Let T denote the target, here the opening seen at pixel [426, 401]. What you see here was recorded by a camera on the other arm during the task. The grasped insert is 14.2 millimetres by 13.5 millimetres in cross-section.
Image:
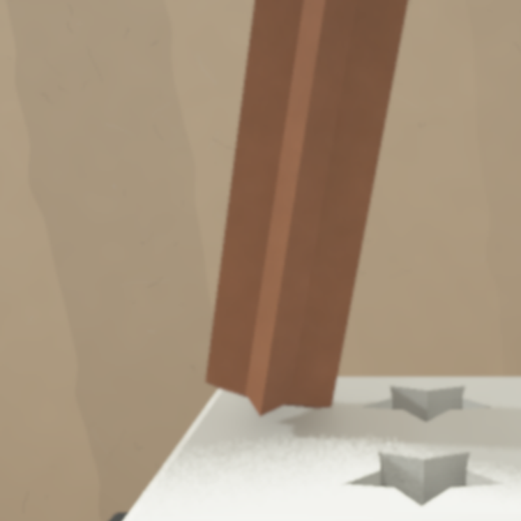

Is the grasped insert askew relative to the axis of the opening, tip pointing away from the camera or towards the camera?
Away

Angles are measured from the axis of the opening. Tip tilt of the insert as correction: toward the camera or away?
As correction, the tip should be tilted 12° toward the camera.

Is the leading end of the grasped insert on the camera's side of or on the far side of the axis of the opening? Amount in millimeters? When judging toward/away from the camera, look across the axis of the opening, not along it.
Camera's side, 4.1 mm

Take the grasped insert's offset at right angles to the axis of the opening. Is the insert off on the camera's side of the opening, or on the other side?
the camera's side

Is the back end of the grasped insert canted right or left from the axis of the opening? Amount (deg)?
Right, 11°

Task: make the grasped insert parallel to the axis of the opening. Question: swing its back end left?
Yes

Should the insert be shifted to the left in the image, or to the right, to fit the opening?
It should be shifted to the right.

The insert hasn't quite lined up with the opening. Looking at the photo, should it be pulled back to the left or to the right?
It should be pulled back to the right.
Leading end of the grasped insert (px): [271, 391]
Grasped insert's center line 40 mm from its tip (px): [328, 33]
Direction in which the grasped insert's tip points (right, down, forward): [-0.21, 0.88, 0.42]
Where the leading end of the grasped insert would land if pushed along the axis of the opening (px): [272, 415]
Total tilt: 16°
